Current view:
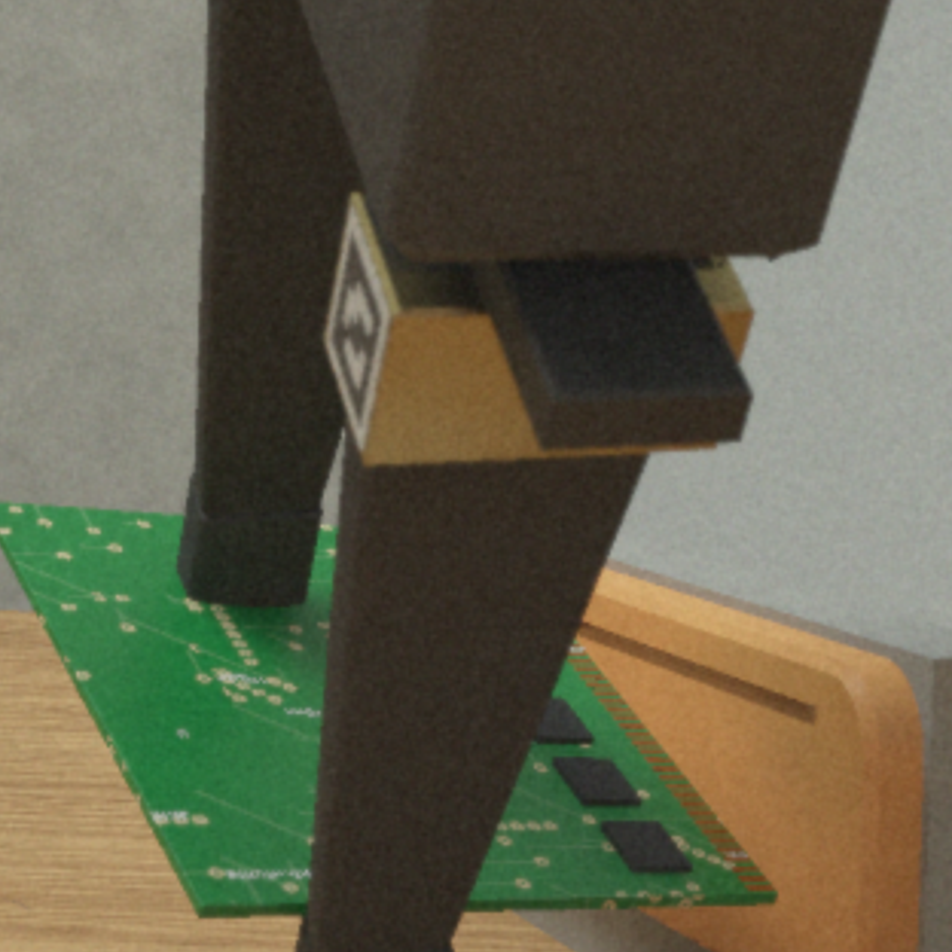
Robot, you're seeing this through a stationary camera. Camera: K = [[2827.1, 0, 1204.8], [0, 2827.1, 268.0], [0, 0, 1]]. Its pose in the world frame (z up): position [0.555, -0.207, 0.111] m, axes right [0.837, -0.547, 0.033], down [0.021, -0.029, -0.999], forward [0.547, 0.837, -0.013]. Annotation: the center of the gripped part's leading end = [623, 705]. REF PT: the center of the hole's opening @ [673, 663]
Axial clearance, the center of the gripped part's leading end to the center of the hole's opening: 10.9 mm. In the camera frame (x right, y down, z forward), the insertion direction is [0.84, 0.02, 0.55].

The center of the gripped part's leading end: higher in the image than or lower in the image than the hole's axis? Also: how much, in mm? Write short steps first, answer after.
Leading end at [623, 705], hole at [673, 663]
Gap along the axis ≈ 10.9 mm
Pushed straight in, it lands at [702, 700]
Its miss has a component of 38.4 px toward the bottom of the picture
Scale that way ≈ 7.63 px/mm
Offset = 38.4 / 7.63 = 5.0 mm
Answer: 5.0 mm lower
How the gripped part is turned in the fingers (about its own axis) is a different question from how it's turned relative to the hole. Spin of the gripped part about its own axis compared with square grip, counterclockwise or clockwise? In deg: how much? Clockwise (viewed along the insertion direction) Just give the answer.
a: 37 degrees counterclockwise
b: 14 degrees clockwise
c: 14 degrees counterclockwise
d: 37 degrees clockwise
c
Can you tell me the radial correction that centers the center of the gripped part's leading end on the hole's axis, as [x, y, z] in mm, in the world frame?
[0.0, 9.9, 3.4]
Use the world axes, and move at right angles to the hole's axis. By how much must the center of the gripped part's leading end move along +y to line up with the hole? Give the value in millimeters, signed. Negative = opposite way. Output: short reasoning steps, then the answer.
Move toward the bottom of the picture ≈ -5.0 mm, along [0.00, -0.17, -0.98]
Move to the far side ≈ 9.2 mm, along [0.00, 0.98, -0.17]
y: -5.0 × -0.17 + 9.2 × 0.98 = 9.9 mm
Answer: 9.9
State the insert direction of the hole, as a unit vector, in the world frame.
[1.00, 0.00, 0.00]
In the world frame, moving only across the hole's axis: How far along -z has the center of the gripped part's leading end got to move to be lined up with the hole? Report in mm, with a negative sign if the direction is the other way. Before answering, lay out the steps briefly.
Move toward the bottom of the picture ≈ -5.0 mm, along [0.00, -0.17, -0.98]
Move to the far side ≈ 9.2 mm, along [0.00, 0.98, -0.17]
z: -5.0 × -0.98 + 9.2 × -0.17 = 3.3 mm
Answer: -3.3
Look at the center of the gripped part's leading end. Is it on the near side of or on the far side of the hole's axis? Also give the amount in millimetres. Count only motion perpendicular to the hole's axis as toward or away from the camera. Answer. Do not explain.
9.2 mm to the near side
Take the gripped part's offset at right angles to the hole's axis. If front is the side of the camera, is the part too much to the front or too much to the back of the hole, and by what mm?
Too much to the front, 9.2 mm.
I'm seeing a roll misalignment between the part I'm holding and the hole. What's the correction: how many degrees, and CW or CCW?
22° CCW
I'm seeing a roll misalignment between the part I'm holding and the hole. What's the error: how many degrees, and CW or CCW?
22° CW
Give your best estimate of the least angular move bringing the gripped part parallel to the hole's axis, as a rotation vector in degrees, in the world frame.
[0, -6, -8]
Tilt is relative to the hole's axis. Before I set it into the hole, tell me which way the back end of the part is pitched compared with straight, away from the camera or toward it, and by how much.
Toward the camera by 9°
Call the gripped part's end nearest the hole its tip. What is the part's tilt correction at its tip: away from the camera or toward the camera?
The tip needs 9° toward the camera.
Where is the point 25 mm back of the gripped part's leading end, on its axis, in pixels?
[445, 700]
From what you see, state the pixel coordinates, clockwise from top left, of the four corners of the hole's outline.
[560, 613], [810, 705], [810, 724], [560, 629]
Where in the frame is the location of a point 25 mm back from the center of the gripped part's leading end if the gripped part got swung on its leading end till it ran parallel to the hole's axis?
[432, 718]
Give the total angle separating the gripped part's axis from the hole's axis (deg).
10
